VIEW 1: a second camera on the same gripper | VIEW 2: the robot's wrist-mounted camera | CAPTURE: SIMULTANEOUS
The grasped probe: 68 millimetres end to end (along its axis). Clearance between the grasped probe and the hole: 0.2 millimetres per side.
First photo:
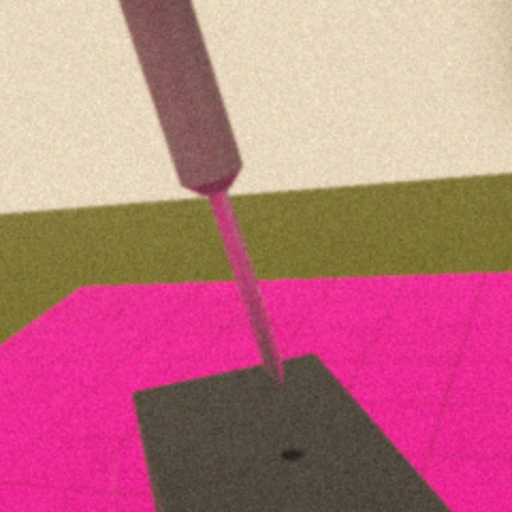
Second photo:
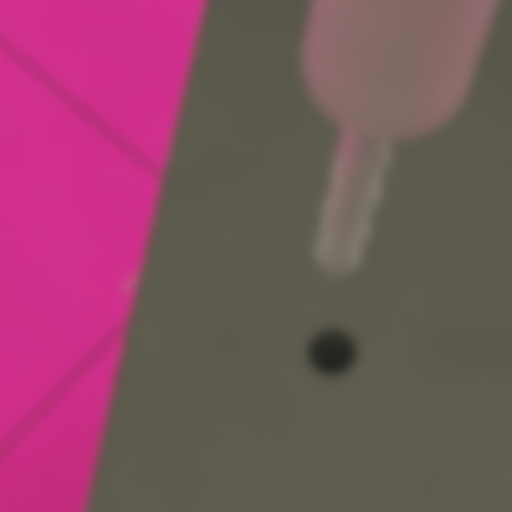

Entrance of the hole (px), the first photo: (292, 454)
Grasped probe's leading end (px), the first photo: (281, 388)
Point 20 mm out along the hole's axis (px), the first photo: (264, 272)
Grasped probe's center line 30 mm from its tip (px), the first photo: (188, 104)
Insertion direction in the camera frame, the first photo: [0.18, 0.95, 0.25]
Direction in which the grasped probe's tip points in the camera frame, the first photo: [0.33, 0.91, 0.25]
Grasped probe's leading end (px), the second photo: (332, 275)
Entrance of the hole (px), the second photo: (332, 352)
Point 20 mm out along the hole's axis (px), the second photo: (304, 182)
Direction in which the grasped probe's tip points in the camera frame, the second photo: [-0.13, 0.21, 0.97]
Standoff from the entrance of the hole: 0.0079 m
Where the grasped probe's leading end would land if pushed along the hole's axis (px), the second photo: (341, 337)
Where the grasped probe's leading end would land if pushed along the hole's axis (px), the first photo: (292, 459)
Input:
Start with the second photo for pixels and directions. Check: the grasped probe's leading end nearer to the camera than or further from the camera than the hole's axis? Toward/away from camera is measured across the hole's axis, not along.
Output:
Further
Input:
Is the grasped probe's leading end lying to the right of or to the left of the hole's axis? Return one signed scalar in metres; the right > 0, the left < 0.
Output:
0.0006
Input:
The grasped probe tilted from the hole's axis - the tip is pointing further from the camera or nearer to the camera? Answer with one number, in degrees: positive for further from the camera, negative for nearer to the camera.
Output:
3
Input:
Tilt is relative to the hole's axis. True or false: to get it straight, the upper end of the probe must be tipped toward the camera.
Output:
False
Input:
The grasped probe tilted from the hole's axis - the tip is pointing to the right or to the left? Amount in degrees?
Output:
Left, 8 degrees
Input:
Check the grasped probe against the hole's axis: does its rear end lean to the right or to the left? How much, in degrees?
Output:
Right, 8 degrees
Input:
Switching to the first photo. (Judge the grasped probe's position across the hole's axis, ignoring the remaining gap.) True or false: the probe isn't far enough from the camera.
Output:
True
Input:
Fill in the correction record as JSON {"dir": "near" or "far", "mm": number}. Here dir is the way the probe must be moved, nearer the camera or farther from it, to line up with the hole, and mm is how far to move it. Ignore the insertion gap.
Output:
{"dir": "far", "mm": 0.9}
